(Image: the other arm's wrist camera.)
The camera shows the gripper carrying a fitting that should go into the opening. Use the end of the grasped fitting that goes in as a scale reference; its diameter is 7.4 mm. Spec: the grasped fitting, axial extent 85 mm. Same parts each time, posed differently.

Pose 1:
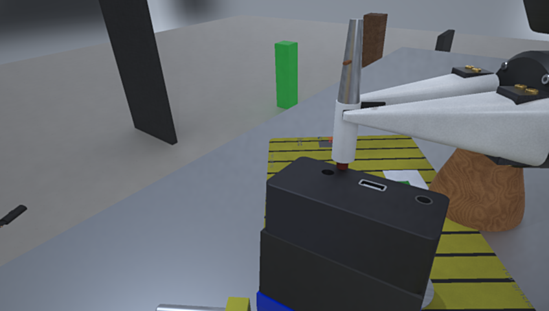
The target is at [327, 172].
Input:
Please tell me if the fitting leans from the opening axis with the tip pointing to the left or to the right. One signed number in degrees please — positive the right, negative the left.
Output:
2

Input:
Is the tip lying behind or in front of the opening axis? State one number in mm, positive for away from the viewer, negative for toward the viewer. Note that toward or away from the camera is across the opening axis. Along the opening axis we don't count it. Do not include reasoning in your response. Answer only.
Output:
9
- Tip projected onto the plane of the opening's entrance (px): [342, 167]
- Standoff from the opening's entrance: 0 mm

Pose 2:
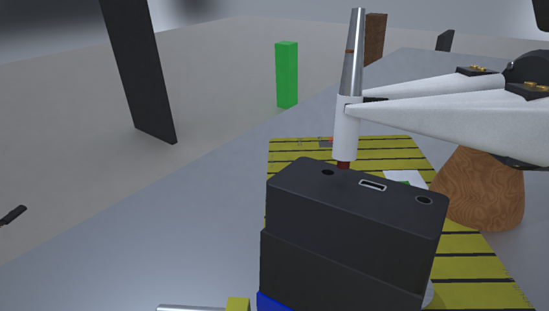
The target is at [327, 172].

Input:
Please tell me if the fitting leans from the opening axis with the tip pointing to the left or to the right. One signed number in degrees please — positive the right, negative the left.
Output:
2

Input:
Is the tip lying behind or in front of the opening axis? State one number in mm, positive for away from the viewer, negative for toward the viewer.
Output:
-2
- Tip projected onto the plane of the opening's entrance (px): [341, 175]
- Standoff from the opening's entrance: 6 mm

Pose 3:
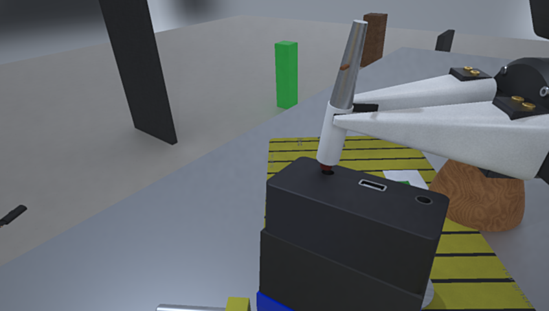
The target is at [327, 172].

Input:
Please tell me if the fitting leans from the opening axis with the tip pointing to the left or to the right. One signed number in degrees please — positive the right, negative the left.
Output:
-6

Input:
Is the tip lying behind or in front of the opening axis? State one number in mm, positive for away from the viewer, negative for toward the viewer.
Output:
5
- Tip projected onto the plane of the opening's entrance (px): [325, 168]
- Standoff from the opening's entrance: 1 mm

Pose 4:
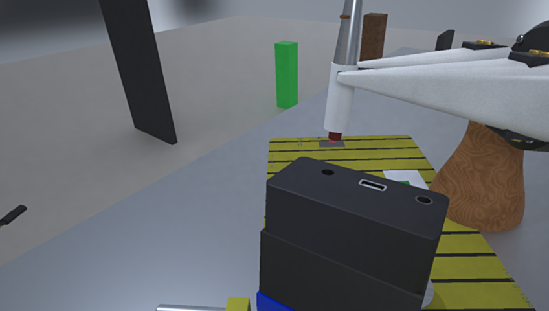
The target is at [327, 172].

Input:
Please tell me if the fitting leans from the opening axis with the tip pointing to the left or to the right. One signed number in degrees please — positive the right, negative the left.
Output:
-1

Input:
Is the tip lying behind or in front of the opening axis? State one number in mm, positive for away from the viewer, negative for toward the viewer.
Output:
1
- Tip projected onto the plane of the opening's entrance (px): [330, 172]
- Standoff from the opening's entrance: 22 mm

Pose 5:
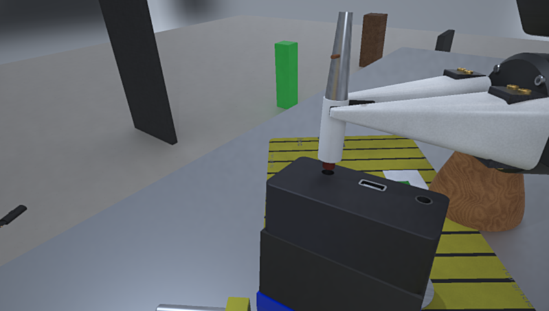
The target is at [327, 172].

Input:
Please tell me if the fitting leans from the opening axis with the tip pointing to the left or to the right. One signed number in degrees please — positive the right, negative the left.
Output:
0

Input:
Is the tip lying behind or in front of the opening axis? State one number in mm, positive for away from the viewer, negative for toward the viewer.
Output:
0
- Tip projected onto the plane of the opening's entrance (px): [327, 172]
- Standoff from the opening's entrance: 3 mm
